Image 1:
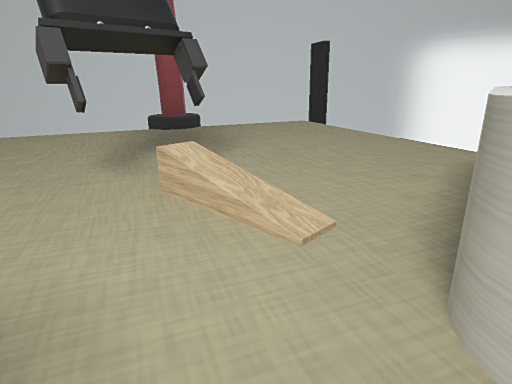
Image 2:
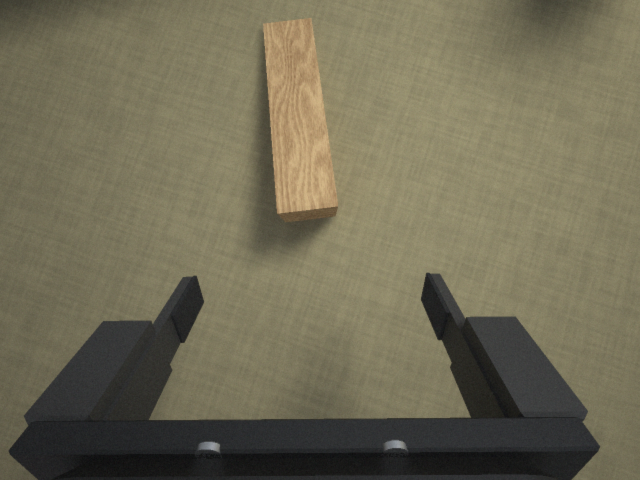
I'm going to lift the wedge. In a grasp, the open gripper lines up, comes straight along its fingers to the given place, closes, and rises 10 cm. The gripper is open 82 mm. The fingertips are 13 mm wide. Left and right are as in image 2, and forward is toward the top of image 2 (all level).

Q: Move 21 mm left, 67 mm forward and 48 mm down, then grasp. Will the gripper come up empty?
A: No

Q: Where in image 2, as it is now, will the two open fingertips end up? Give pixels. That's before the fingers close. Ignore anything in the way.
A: (203, 158) and (352, 155)

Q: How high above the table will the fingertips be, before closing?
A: 7 mm

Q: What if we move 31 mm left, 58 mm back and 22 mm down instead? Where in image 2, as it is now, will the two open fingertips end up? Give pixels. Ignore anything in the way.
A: (145, 420) and (335, 418)

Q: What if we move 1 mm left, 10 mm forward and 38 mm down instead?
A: (230, 261) and (394, 258)
